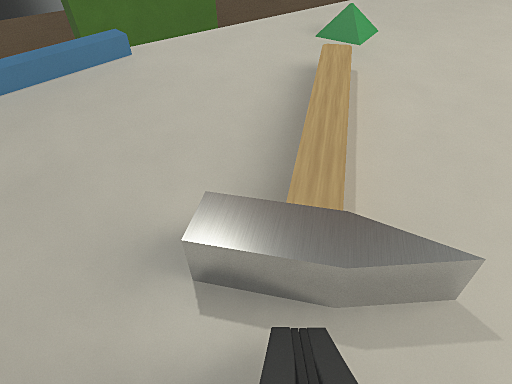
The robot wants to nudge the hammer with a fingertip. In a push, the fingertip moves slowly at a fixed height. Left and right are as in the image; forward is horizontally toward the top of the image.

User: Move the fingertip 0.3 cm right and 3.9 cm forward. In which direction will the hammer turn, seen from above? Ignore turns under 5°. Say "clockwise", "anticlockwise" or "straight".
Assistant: straight
